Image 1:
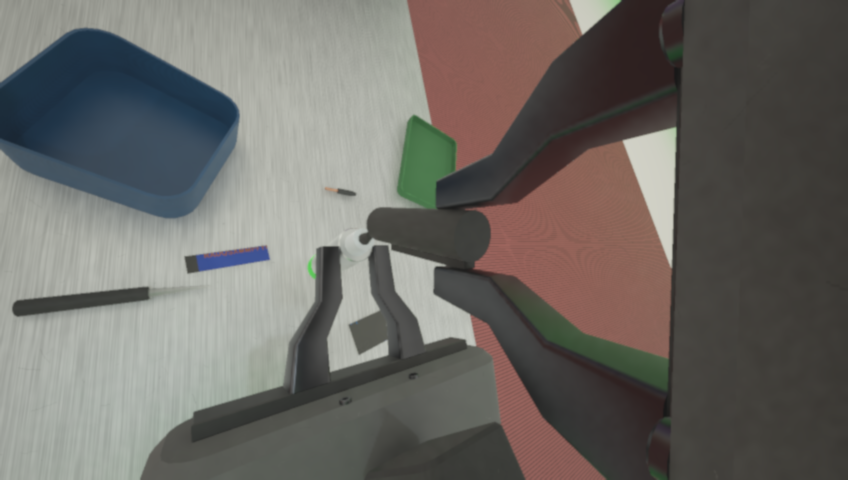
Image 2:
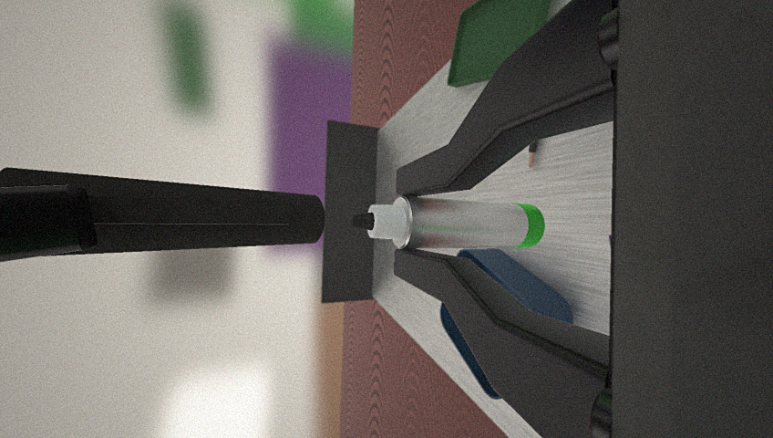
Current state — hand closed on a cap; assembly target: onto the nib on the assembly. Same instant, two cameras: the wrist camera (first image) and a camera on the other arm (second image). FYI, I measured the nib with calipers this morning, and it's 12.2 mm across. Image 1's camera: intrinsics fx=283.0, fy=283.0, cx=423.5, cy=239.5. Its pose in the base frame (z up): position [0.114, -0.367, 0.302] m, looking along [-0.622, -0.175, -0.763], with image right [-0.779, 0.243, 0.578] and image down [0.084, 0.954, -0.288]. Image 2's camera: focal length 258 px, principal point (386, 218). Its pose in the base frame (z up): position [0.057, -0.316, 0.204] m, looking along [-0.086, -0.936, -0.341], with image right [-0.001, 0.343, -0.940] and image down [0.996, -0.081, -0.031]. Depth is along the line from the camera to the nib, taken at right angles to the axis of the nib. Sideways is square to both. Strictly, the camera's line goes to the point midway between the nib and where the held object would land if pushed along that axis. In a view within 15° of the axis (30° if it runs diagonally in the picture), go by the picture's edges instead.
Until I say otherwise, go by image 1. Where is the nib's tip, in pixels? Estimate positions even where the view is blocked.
(369, 235)

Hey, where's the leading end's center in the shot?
(381, 224)

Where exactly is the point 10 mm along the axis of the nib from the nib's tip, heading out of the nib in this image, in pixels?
(379, 228)

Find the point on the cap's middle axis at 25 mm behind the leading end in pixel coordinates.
(413, 228)

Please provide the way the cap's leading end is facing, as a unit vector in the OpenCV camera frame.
[-0.60, -0.11, 0.80]

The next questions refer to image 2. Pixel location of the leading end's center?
(313, 219)

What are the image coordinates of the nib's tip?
(352, 220)

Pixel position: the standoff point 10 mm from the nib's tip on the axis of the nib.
(320, 219)

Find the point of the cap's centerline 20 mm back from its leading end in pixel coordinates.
(242, 217)

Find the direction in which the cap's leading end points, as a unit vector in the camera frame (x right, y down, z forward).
[0.73, 0.02, 0.68]

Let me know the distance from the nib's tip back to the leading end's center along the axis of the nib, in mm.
12

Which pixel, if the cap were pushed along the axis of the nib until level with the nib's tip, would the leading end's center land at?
(351, 220)

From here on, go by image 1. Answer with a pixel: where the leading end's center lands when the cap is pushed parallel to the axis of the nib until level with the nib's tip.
(369, 232)

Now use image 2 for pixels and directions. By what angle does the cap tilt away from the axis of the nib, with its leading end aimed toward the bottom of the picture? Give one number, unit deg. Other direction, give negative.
-0.4

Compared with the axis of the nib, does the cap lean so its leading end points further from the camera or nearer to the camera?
further

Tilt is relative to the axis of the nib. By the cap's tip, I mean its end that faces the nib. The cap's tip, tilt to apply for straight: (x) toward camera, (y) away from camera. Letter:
x

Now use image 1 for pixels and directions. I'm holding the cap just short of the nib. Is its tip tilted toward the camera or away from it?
Away from the camera.

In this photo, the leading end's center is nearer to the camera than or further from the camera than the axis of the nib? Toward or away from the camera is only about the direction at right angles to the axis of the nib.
further

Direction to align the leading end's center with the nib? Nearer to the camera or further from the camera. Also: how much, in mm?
1 mm nearer
